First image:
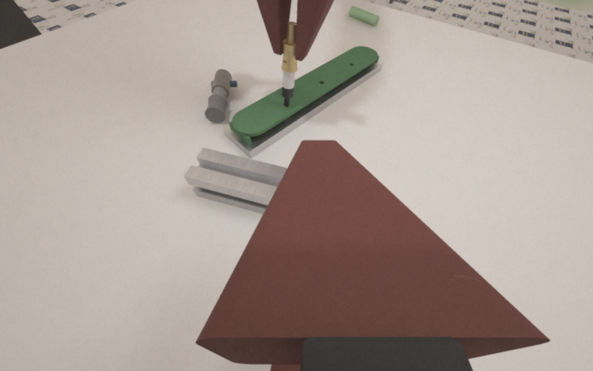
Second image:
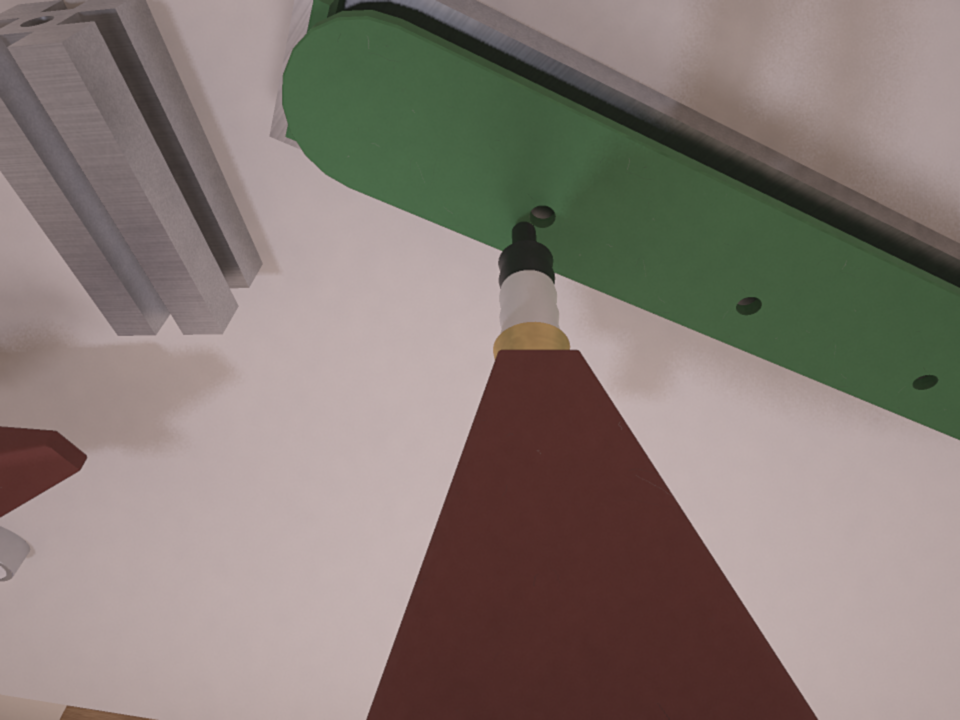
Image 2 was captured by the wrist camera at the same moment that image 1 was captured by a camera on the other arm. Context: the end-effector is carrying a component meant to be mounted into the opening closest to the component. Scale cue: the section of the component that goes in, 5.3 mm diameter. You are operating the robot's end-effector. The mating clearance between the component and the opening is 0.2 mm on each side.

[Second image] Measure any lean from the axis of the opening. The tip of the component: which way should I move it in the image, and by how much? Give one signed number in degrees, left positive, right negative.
-6°
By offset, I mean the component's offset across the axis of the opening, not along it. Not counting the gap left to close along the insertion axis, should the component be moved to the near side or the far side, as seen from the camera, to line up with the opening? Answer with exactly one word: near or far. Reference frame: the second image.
near
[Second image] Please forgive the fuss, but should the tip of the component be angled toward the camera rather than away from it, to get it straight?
No
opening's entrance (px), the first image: (286, 104)
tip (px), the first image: (286, 105)
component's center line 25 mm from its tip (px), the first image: (288, 81)
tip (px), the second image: (523, 229)
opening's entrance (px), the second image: (542, 216)
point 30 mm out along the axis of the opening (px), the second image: (536, 306)
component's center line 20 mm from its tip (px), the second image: (527, 289)
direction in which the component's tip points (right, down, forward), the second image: [0.00, -0.73, 0.68]
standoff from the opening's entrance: 2 mm
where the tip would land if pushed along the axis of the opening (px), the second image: (523, 224)
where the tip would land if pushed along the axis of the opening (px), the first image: (286, 106)
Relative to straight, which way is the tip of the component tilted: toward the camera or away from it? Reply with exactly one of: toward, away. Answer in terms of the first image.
toward
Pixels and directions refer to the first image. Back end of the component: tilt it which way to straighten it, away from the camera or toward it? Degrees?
Toward the camera, 4°
